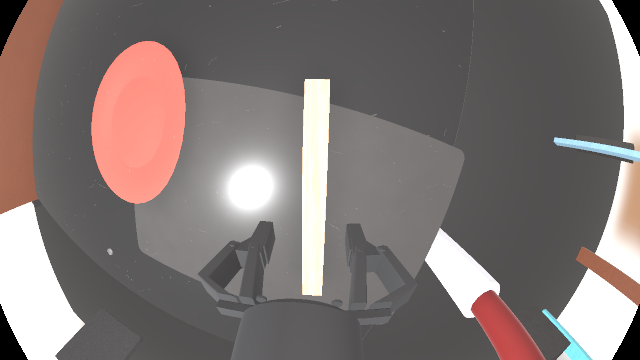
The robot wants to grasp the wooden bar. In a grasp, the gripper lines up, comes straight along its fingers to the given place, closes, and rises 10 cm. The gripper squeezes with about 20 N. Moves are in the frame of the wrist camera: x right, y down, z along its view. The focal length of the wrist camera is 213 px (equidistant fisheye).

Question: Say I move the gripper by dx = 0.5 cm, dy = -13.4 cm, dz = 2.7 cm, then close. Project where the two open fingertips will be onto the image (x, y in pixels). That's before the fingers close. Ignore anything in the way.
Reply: (287, 79) and (345, 80)

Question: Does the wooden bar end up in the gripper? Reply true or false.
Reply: false
